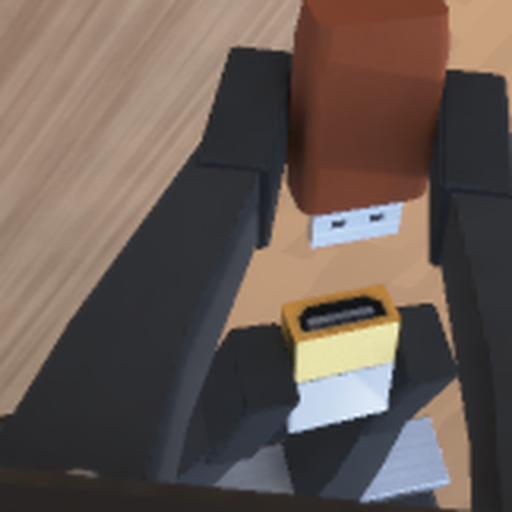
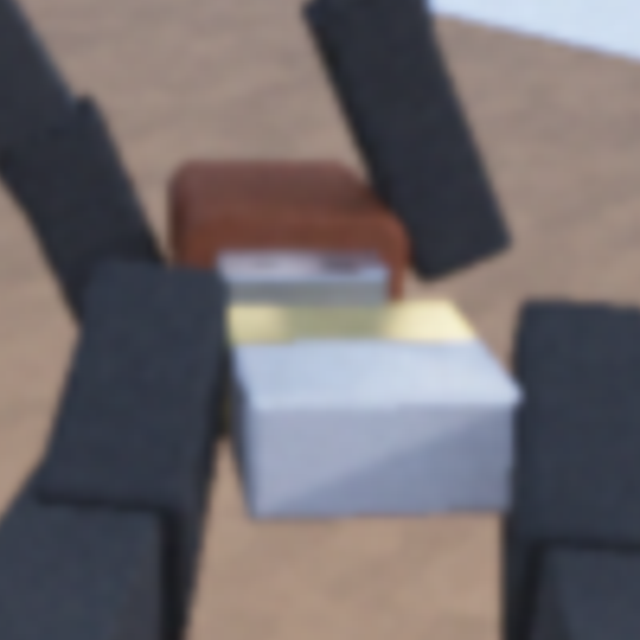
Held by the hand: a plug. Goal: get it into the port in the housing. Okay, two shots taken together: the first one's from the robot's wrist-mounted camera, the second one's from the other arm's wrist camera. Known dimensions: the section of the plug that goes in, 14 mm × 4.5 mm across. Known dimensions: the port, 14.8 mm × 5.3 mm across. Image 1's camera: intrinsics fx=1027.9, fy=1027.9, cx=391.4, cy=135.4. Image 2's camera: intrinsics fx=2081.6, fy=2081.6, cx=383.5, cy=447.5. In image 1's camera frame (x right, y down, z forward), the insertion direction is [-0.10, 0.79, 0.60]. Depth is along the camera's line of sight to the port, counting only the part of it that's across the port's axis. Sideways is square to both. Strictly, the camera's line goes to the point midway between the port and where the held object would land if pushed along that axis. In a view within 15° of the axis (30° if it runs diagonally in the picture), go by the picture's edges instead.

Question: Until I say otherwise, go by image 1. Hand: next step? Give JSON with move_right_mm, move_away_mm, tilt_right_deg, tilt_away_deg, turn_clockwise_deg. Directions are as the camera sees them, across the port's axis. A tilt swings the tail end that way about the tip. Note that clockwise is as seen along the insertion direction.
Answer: {"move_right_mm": -0.1, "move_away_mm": 0.2, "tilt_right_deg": 0, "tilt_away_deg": 0, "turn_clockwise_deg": 0}
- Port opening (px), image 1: (341, 312)
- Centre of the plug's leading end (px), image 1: (350, 231)
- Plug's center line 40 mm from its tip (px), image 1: (376, 8)
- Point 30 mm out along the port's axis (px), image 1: (356, 173)
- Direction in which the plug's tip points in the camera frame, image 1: [-0.11, 0.79, 0.60]
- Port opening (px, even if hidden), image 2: (336, 361)
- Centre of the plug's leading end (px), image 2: (307, 300)
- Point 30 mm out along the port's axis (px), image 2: (291, 272)
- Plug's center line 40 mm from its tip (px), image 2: (261, 206)
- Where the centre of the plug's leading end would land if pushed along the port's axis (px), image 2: (336, 358)
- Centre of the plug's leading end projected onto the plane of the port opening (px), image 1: (341, 313)
